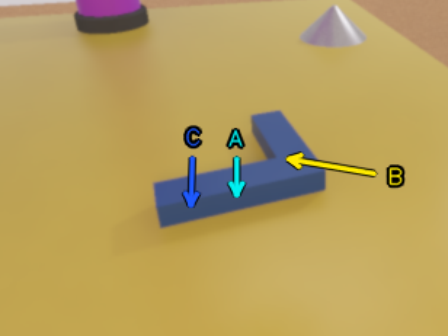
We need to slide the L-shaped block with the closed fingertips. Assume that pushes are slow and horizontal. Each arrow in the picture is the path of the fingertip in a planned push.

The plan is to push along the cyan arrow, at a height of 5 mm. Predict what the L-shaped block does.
It slides, and turns counterclockwise by about 20° (seen from above).
